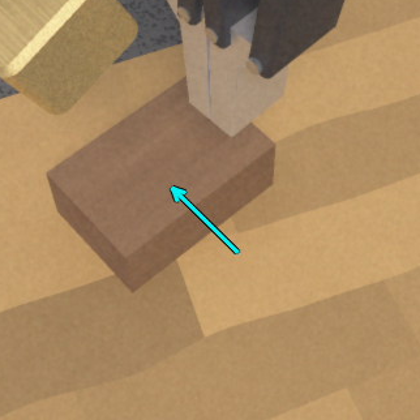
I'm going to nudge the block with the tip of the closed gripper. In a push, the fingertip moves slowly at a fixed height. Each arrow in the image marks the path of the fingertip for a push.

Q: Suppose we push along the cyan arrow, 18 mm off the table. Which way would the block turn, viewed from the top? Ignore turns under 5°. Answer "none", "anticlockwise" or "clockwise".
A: none
